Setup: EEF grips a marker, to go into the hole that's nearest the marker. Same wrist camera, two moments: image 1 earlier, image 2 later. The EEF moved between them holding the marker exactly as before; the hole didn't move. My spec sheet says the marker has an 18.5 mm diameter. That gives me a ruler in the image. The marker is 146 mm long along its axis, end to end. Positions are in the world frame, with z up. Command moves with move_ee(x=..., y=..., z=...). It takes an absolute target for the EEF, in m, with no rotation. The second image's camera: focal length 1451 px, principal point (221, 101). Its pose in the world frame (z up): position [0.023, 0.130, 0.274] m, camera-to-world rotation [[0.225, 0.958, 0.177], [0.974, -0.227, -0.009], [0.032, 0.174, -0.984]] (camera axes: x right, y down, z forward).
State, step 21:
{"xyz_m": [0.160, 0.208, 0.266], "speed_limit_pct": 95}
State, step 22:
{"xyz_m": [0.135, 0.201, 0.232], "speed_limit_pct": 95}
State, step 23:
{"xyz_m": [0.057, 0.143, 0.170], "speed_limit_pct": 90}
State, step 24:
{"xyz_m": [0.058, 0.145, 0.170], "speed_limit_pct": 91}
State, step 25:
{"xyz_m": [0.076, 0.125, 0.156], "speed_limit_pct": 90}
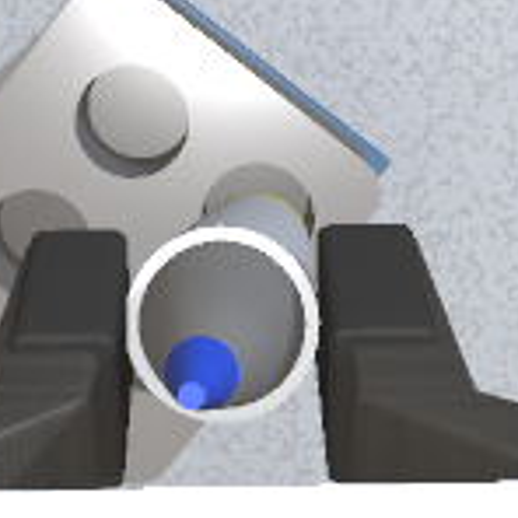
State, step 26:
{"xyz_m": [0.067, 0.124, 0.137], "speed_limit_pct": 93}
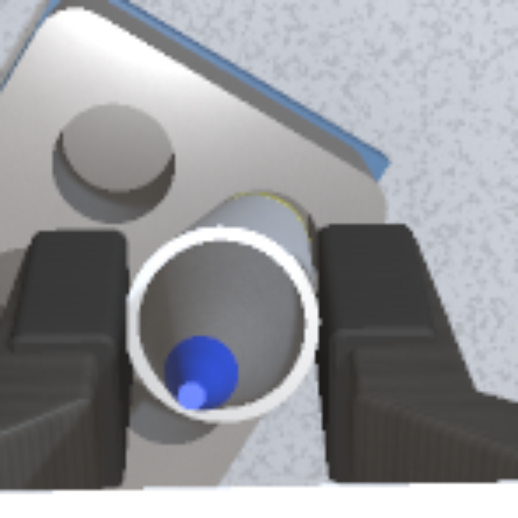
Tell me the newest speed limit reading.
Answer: 93%
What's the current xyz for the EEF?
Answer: [0.067, 0.124, 0.137]
